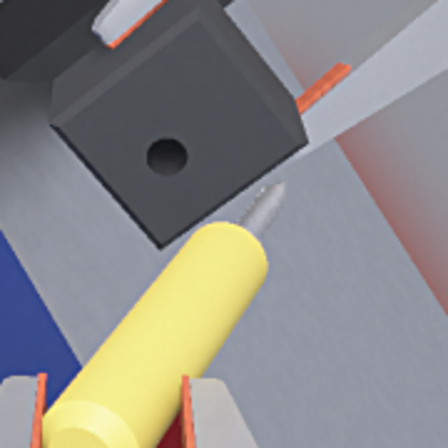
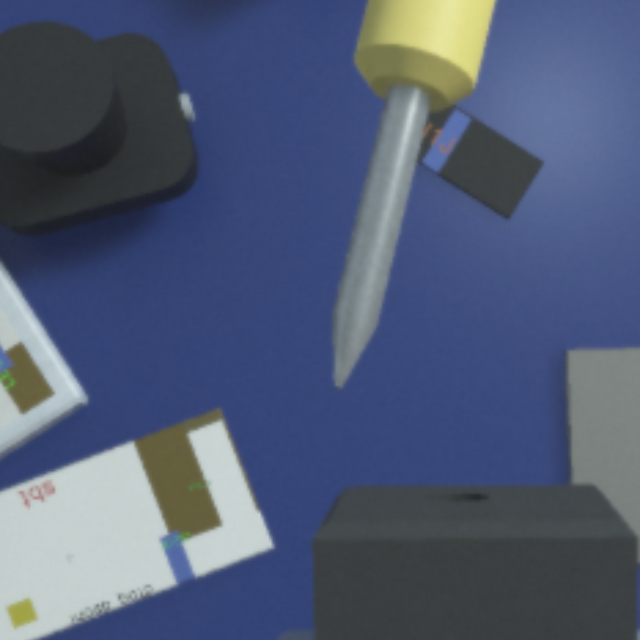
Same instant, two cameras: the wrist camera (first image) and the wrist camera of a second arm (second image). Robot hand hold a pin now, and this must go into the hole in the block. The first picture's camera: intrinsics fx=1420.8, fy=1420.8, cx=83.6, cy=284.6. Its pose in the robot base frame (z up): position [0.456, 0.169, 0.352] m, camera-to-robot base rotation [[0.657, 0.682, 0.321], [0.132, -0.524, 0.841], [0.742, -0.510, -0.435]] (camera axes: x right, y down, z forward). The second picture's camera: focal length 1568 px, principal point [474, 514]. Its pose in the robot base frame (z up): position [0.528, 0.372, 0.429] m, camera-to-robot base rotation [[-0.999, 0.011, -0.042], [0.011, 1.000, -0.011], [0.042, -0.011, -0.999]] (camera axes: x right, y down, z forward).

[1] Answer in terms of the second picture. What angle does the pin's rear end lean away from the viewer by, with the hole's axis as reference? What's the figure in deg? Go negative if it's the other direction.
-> 15
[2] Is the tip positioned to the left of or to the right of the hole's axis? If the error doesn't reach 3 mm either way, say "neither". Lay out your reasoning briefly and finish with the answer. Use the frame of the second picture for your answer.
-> Tip at [338, 387], hole at [456, 497]
Gap along the axis ≈ 11.6 mm
Pushed straight in, it lands at [340, 516]
Its miss has a component of 116.5 px to the left
Scale that way ≈ 10.59 px/mm
Offset = 116.5 / 10.59 = 11.0 mm
Answer: left
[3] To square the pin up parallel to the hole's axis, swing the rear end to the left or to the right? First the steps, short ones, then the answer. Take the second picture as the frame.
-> Tip at [338, 387]
30 mm back along its center line: [414, 74]
If it were straight, that would be at [332, 39]
The difference has a component of 80.1 px to the right
At about 11.22 px/mm, that's 80.1 / 11.22 = 7.1 mm
Its rear end leans asin(7.1 / 30) = 14° that way, so its tip points to the left
Answer: left
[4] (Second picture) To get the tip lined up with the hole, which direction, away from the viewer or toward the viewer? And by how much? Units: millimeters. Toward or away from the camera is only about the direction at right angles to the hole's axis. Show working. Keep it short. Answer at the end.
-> The second picture: tip at [338, 387], hole at [456, 497]
The first picture: tip at [283, 183], hole at [166, 157]
Let g be the gap along the axis, d the offset away from the second picture's camera, and s the offset to the right in the second picture
s ≈ -11.0 mm
In the second picture it looks 9.8 mm out along the axis: 0.99 g + 0.12 d = 9.8
In the first picture it looks 17.0 mm across the axis (right is positive): -0.81 d - 0.58 s = 17.0
Solving: g = 11.5 mm, d = -13.1 mm
Answer: away, 13.1 mm
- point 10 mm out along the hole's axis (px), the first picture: [168, 181]
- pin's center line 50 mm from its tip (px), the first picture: [177, 327]
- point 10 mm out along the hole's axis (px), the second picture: [456, 395]
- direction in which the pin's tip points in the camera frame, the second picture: [-0.22, 0.97, -0.14]
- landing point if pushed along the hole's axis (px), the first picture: [275, 155]
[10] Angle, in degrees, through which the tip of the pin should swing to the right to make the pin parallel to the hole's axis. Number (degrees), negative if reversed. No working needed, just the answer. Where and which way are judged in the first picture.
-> -20
